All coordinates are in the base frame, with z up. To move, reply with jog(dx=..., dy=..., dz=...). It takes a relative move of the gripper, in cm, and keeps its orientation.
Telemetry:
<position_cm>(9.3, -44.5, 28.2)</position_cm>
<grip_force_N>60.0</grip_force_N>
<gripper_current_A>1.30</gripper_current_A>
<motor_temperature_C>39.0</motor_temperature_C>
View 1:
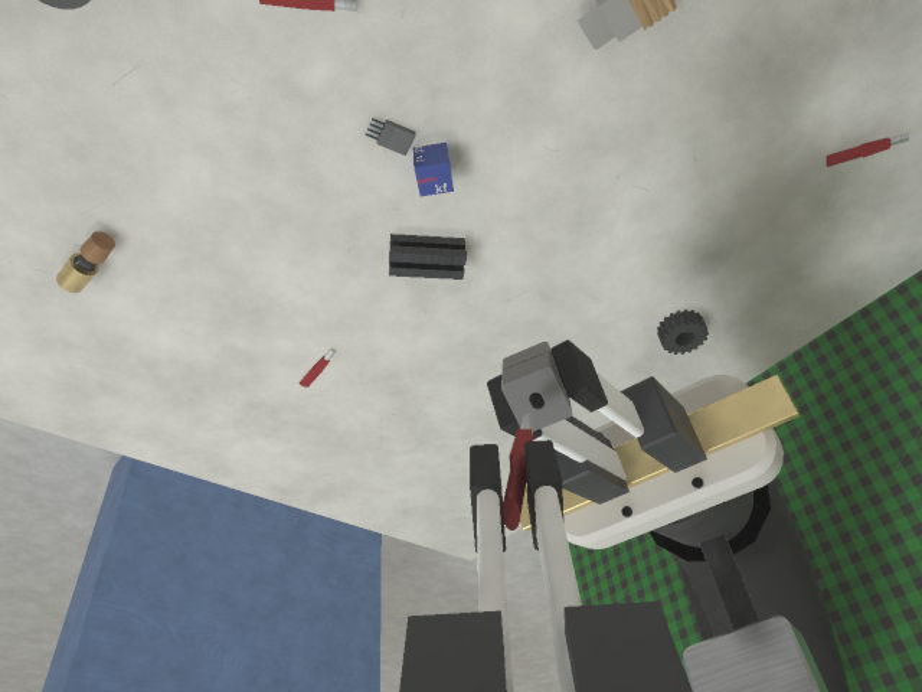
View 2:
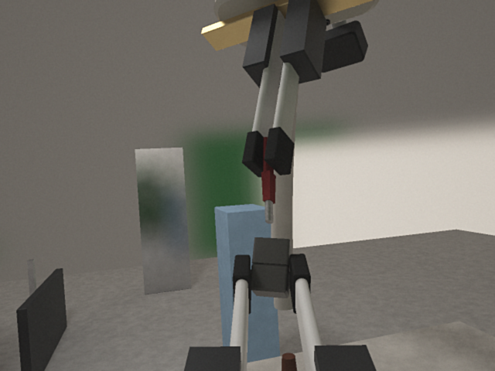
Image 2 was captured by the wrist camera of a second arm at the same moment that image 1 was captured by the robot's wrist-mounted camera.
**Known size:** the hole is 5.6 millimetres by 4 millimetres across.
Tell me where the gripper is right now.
(9.3, -44.5, 28.2)
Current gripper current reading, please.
1.30 A
